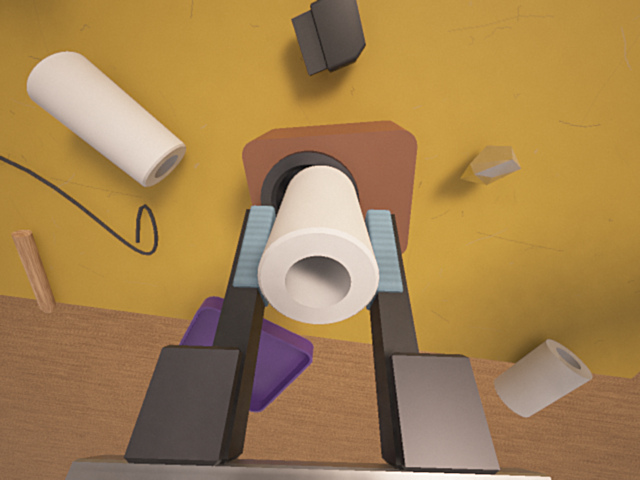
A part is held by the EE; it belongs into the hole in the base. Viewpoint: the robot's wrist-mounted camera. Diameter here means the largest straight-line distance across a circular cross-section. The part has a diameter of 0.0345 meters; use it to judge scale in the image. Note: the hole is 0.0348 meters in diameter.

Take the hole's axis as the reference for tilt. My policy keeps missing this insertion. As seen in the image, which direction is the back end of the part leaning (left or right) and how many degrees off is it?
Right, 3 degrees
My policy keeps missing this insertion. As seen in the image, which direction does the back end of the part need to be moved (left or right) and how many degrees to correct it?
Left, 3 degrees
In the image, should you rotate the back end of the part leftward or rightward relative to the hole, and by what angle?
Leftward, 3°
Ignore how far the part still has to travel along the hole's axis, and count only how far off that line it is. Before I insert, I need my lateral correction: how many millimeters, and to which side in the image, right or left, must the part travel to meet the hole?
5.1 mm, left
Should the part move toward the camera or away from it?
away
